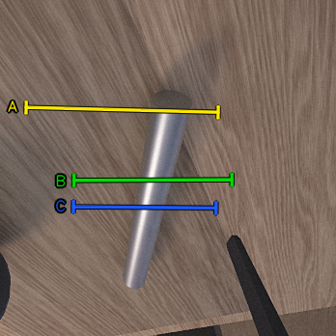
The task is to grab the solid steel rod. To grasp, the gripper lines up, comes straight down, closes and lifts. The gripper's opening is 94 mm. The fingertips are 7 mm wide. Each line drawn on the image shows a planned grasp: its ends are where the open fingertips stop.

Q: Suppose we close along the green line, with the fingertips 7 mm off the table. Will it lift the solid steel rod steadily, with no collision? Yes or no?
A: Yes
